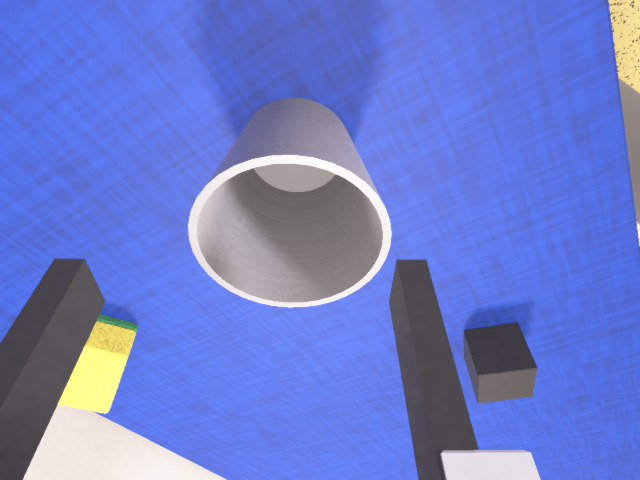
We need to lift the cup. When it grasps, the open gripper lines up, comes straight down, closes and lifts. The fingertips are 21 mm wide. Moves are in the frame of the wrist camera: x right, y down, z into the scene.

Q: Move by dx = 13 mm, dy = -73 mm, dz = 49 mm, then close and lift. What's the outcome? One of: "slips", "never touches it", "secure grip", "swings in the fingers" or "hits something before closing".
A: slips
